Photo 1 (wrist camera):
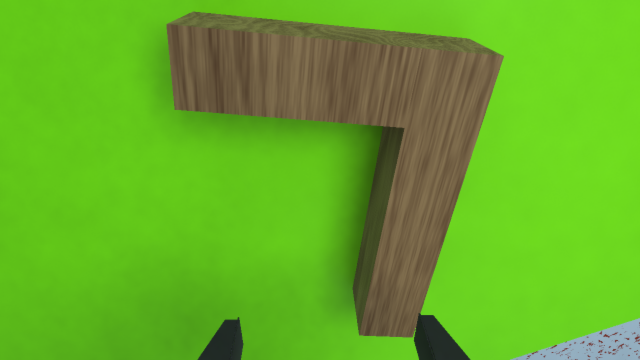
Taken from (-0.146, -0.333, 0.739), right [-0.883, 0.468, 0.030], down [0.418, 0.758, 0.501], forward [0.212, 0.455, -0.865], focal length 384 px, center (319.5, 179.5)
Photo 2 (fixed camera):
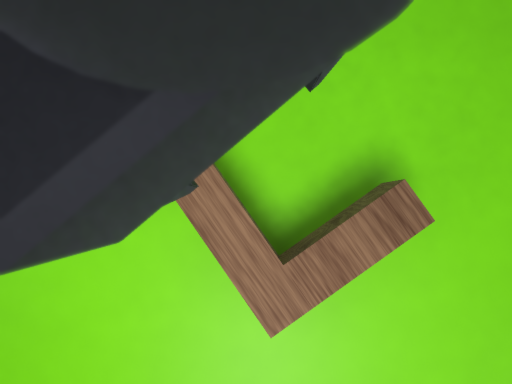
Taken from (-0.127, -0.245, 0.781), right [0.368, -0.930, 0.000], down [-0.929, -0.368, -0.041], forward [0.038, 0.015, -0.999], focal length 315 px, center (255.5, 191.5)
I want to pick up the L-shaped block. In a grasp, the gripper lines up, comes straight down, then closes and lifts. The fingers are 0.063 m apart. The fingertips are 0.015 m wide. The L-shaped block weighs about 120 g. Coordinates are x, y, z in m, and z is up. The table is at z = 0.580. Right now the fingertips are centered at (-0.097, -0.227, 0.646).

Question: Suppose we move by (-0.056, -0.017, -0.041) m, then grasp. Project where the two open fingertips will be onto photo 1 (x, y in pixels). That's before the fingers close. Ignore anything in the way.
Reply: (349, 173) and (504, 171)

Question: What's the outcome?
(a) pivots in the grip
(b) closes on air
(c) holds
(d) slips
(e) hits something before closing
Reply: c
